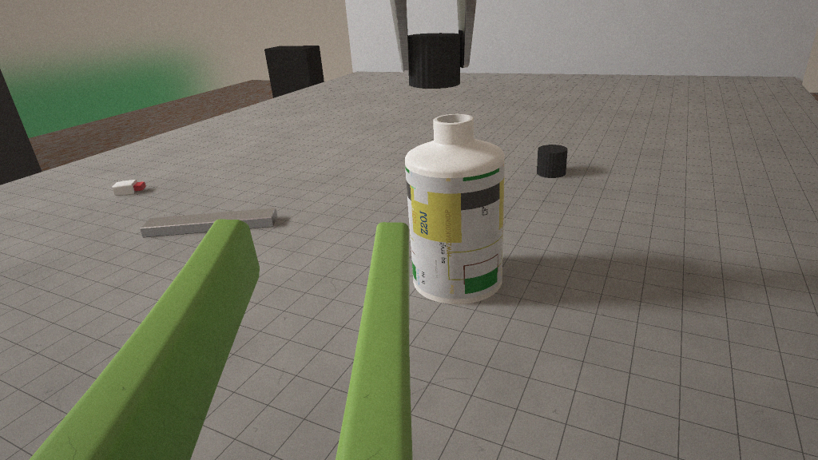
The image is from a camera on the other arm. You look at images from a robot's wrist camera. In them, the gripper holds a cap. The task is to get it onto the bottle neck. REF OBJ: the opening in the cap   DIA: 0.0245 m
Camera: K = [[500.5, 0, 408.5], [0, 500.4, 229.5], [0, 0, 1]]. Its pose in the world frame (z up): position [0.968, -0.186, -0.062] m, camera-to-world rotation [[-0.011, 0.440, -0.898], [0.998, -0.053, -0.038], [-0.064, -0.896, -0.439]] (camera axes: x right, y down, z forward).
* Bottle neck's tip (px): x=453, y=118
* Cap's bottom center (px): x=434, y=84
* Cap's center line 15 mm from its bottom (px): x=434, y=55
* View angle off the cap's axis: 80.5 degrees
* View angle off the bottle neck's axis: 76.2 degrees
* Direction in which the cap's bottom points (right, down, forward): [0.03, 0.90, 0.43]
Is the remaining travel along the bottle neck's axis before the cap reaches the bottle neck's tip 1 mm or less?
No
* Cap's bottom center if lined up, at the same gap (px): x=452, y=82
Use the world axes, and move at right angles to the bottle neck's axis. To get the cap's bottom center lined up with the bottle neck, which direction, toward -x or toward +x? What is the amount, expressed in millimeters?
Hard to tell from this view: somewhere between 9.0 mm -x and 1.0 mm +x. A closer look or another angle would help.
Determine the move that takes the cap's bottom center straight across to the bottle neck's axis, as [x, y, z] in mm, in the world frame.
[-1.9, 10.1, 0.0]
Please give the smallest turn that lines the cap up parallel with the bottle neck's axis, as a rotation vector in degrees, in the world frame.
[2, 0, 0]
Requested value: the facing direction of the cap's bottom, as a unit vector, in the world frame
[0.01, -0.04, -1.00]
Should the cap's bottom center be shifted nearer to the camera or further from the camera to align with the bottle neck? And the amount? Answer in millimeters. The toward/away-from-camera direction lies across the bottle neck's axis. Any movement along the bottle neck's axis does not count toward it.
Can't tell exactly from this view: probably between 5.0 mm nearer and 5.0 mm further. I'd look again from closer, or from another side.
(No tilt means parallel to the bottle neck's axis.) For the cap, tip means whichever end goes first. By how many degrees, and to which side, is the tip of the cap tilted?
2.1° to the left
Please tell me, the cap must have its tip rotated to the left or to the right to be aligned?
To the right.
